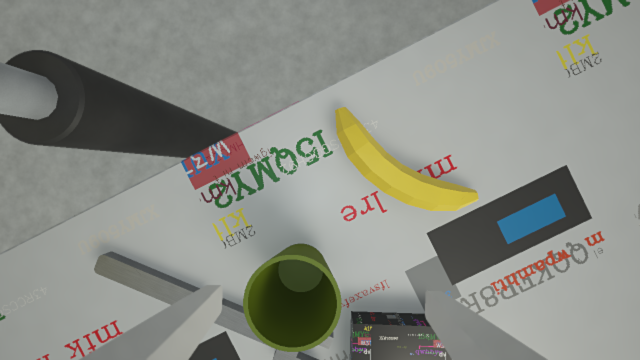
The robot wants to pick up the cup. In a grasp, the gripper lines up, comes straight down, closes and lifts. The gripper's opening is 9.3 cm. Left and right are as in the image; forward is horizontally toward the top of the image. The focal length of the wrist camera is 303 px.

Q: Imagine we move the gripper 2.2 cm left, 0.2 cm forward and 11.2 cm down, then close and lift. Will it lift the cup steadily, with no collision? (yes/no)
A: no

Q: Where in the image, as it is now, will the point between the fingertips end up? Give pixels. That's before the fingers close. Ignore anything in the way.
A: (298, 239)

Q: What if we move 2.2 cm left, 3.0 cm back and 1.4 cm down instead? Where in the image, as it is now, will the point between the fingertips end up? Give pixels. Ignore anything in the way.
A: (280, 346)

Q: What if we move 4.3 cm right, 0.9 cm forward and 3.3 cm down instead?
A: (399, 260)
